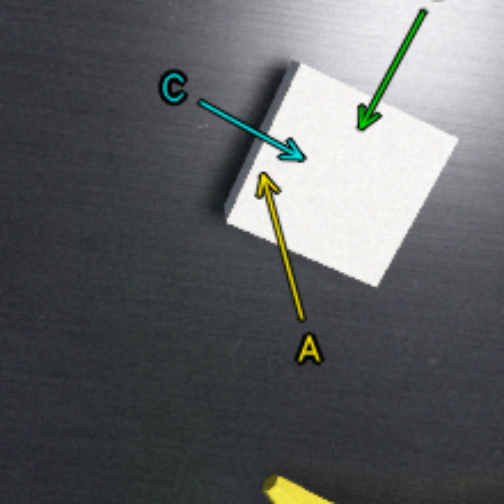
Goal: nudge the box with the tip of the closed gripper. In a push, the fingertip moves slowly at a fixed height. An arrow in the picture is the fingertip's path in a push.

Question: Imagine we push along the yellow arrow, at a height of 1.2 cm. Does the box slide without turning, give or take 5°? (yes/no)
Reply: no
